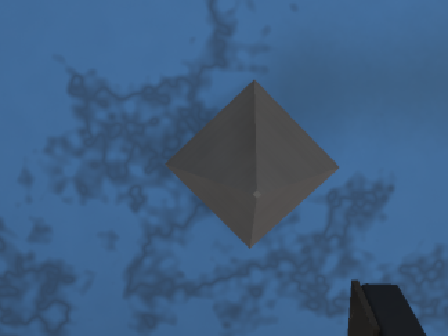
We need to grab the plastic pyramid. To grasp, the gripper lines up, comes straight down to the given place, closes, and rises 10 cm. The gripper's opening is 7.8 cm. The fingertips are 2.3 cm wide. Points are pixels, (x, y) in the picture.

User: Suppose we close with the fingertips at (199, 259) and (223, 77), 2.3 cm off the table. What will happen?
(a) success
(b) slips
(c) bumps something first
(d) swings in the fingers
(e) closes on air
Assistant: b
